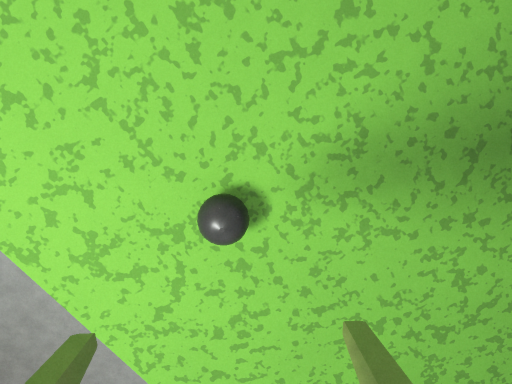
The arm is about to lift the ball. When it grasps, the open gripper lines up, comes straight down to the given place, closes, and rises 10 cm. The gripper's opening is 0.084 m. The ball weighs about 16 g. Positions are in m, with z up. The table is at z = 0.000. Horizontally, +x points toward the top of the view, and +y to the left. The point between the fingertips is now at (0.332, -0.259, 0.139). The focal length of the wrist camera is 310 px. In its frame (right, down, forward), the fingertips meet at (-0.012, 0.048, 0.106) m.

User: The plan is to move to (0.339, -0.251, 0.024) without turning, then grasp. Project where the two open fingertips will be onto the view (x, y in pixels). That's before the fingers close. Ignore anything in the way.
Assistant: (158, 204) and (280, 200)

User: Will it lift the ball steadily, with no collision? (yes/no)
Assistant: no

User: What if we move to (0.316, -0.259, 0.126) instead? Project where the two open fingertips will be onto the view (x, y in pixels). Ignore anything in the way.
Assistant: (117, 348) and (329, 337)

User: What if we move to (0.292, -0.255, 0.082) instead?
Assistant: (147, 320) and (299, 313)

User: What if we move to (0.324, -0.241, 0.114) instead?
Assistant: (82, 310) and (282, 301)

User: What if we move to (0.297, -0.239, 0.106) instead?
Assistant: (96, 347) and (275, 339)

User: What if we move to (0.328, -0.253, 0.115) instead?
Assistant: (109, 303) and (310, 294)
